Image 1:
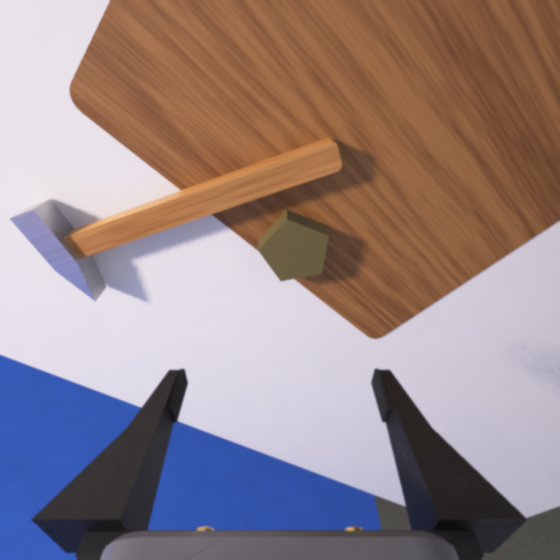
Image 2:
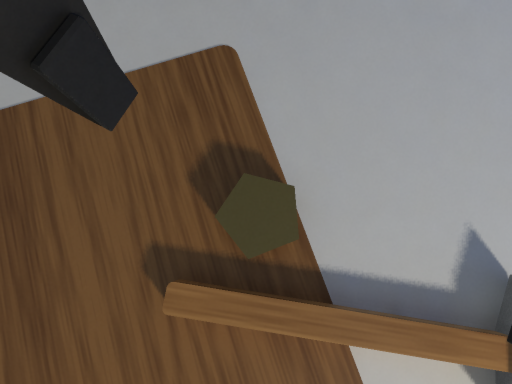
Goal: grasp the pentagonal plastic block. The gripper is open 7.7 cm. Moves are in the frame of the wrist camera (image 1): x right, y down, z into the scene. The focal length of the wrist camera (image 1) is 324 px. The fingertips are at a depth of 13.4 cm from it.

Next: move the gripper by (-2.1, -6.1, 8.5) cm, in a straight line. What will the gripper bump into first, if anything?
Nothing

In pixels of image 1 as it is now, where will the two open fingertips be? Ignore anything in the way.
(192, 248) and (305, 248)

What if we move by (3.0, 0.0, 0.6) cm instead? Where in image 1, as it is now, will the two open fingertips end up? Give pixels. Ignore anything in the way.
(260, 371) and (438, 371)

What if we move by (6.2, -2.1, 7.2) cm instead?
(316, 308) and (437, 308)

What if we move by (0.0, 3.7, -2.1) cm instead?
(169, 499) and (389, 499)

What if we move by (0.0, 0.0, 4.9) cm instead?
(211, 349) and (347, 350)

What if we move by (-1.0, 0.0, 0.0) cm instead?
(161, 375) and (347, 375)

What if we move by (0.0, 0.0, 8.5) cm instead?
(223, 338) and (336, 338)

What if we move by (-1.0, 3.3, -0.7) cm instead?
(155, 463) and (351, 463)

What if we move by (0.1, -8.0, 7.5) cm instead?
(221, 217) and (340, 217)
